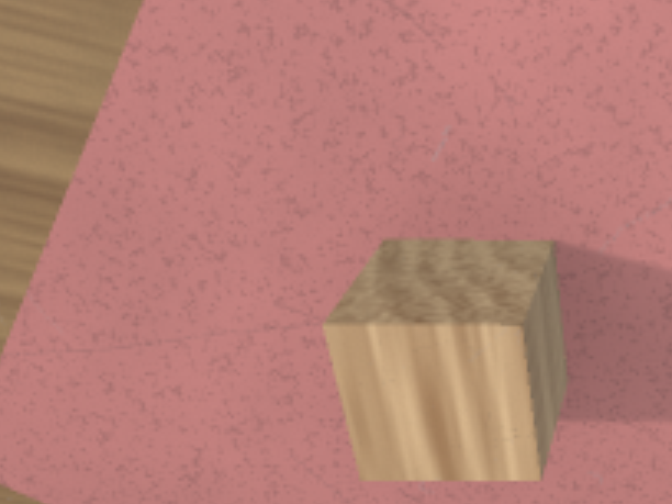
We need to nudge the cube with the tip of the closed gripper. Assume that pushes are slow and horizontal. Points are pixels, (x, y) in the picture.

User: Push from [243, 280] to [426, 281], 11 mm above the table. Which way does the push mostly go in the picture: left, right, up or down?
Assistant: right

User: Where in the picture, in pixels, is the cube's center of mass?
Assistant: [460, 356]

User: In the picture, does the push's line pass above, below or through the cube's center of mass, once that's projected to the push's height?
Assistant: Above it

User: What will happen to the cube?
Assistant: It slides, and turns clockwise by about 25° (seen from above).
